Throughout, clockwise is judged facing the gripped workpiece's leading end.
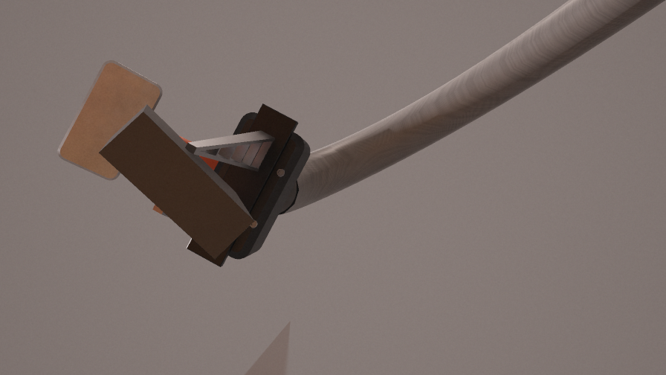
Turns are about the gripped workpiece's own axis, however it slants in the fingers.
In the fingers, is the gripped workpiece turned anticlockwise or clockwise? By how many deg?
clockwise, 19°
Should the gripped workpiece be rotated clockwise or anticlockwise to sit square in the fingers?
anticlockwise
